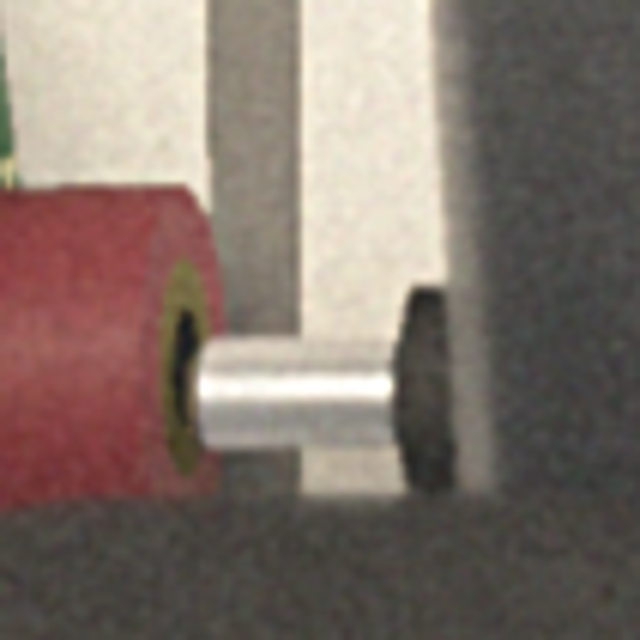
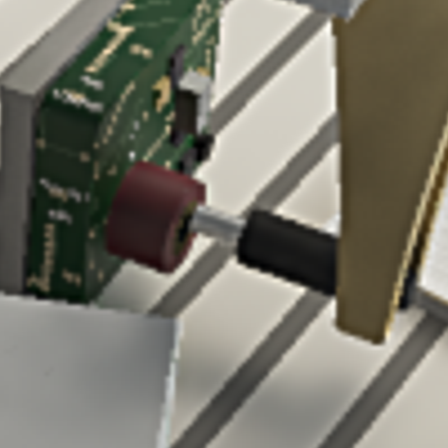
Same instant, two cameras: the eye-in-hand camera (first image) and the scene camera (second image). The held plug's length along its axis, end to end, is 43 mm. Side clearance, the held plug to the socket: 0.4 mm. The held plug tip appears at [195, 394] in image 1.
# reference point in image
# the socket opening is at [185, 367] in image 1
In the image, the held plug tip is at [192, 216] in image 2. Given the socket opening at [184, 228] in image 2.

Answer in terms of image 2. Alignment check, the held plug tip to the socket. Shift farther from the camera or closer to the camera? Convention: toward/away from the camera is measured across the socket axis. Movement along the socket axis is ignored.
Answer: Farther
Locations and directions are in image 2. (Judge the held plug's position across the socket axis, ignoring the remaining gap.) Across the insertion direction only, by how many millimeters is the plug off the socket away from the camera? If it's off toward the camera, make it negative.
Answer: -2.2 mm
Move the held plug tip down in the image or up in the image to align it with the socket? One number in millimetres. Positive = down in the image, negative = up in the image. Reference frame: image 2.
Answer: 2.5
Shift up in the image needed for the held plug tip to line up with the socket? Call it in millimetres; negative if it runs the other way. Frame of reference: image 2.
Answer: -2.5
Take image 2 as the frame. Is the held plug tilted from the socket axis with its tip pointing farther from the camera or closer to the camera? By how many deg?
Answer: Farther, 1°
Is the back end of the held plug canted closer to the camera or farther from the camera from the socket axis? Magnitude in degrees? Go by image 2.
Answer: Closer, 1°
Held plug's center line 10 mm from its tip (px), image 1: [395, 393]
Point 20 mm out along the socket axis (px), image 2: [284, 265]
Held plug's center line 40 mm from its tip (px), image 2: [397, 288]
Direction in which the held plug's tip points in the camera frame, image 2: [-0.87, -0.31, 0.39]
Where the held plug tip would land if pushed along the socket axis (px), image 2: [186, 214]
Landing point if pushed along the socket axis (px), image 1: [171, 394]
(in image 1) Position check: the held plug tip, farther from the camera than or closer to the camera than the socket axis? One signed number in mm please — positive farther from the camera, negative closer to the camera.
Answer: -3.1
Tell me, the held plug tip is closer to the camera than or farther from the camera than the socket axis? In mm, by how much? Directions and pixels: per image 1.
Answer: Closer, 3.1 mm
